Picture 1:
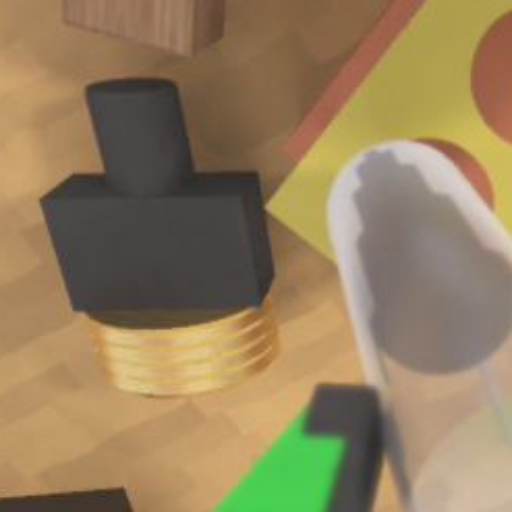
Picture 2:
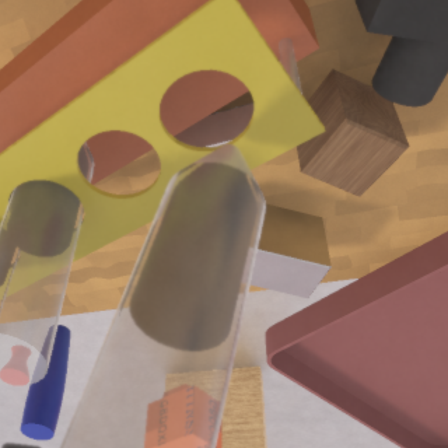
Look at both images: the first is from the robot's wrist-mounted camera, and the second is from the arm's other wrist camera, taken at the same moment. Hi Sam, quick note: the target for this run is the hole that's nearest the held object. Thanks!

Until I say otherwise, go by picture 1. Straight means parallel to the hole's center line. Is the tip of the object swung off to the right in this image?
No.
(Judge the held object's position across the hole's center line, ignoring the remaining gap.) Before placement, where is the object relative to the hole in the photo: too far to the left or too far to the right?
It's too far to the left.
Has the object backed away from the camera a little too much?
No
